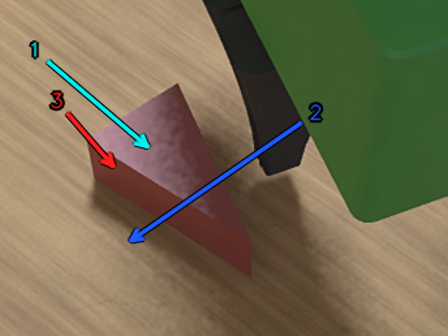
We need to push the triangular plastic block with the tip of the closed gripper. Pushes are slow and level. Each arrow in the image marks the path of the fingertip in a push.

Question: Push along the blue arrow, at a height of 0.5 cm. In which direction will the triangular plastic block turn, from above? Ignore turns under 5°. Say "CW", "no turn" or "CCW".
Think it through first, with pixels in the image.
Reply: The push goes from (300, 123) to (131, 240).
In the image, it goes mostly left.
The center of mass is at (172, 172). Projected to the push's height, it's at (173, 182).
The push's line passes below the center of mass.
Pushing left, below the center of mass, turns it clockwise.
Answer: CW
